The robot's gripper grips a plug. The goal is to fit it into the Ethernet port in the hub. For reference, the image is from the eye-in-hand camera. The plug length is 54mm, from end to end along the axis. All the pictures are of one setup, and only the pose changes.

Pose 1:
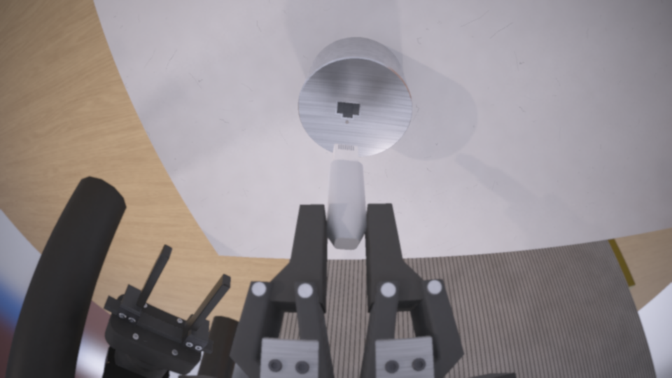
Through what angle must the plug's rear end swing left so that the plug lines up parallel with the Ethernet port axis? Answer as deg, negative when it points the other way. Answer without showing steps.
4
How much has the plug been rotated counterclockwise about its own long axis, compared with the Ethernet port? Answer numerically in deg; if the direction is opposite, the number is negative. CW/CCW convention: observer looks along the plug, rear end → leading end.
-4
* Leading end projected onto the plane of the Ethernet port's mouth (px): [347, 126]

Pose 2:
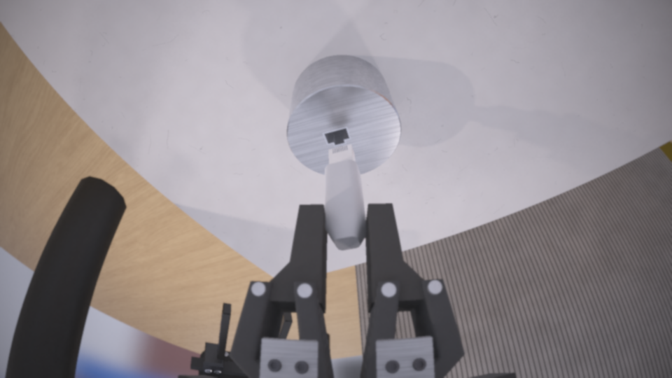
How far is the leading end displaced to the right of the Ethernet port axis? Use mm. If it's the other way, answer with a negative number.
1.8
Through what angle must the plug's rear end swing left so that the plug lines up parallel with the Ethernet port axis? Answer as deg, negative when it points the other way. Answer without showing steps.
-1
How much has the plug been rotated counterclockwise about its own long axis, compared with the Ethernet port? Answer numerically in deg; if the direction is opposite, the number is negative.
0
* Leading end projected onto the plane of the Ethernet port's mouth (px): [340, 134]

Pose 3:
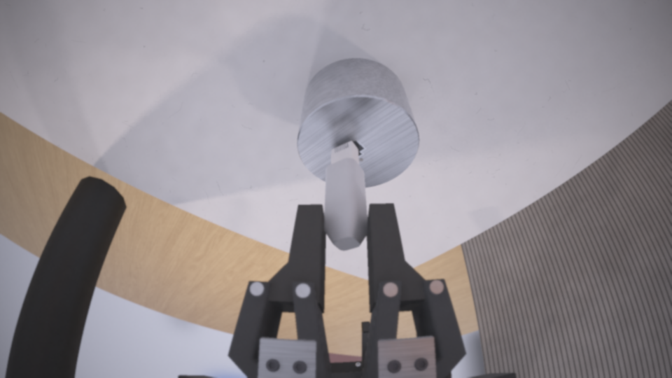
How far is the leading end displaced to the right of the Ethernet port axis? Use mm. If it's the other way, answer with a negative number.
-3.0
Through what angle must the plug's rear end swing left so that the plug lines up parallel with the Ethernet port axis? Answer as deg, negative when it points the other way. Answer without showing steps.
0
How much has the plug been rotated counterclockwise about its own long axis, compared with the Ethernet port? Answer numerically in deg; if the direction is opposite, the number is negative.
-11
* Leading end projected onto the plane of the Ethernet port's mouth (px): [344, 146]

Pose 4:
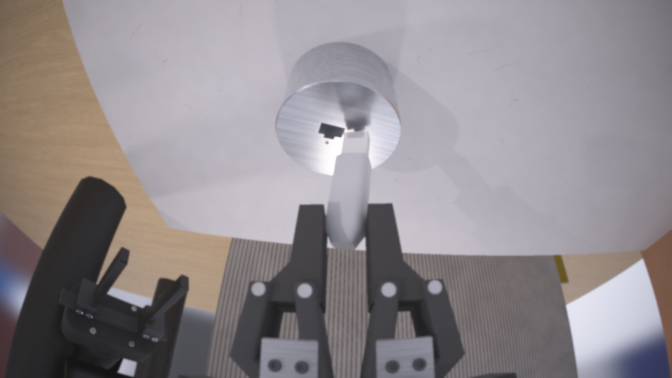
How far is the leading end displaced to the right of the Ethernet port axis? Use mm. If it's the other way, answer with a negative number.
12.4
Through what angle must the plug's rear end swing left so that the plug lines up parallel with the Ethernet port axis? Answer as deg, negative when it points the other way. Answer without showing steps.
-5
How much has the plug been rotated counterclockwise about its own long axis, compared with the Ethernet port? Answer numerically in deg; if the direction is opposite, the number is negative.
29
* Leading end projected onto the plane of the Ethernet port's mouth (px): [357, 129]

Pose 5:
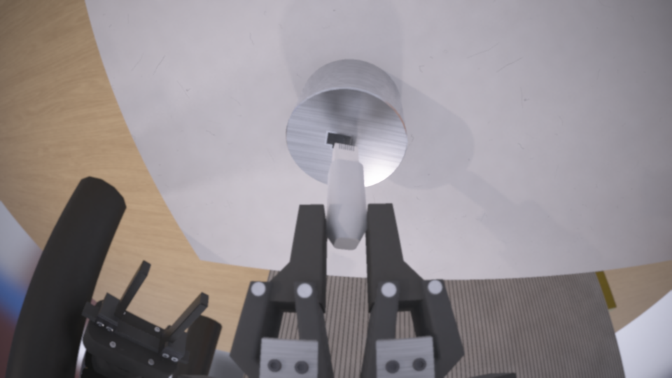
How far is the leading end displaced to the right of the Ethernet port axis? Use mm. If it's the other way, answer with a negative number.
3.7
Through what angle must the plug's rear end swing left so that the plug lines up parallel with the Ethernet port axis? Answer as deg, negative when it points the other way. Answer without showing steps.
6
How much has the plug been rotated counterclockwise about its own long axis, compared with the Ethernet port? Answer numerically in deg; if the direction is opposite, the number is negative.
-4
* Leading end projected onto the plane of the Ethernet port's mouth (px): [345, 145]

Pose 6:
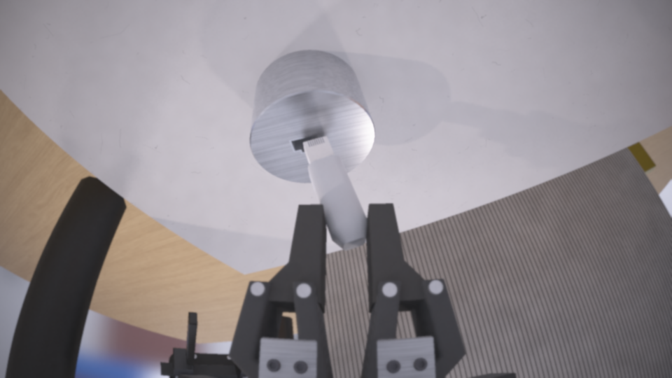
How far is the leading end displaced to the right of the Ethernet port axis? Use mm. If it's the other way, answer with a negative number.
5.0
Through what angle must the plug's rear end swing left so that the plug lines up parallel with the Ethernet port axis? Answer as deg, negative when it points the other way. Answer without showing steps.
11
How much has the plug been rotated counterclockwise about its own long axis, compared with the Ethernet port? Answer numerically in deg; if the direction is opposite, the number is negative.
-7
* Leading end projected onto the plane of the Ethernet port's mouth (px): [314, 138]

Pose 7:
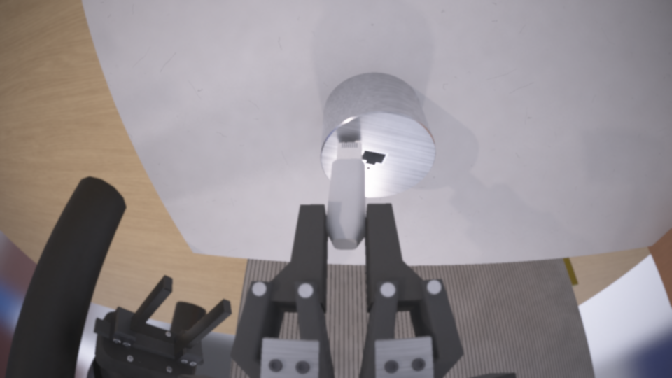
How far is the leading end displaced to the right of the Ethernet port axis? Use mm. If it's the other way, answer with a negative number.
-11.5
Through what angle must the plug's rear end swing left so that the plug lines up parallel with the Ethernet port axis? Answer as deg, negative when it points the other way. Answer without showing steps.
-3
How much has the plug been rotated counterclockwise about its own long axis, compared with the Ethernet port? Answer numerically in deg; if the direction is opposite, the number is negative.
20
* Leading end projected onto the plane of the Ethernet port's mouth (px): [350, 142]

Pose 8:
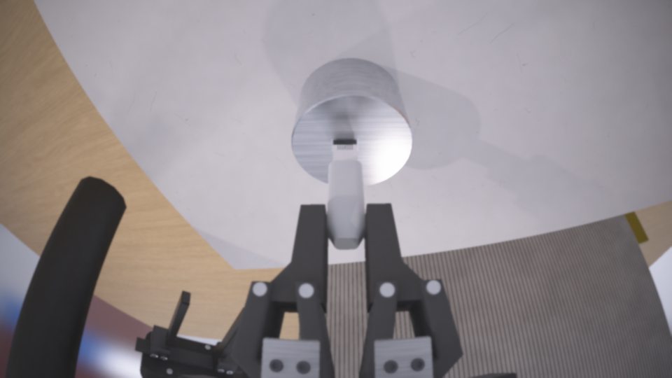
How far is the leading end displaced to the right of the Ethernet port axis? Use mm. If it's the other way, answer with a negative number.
0.0
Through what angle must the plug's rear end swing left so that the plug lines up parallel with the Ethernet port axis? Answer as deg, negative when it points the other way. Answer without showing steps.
0
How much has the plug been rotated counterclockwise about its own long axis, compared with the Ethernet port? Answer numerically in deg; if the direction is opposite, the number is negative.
0
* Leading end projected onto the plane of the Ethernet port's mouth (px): [345, 145]
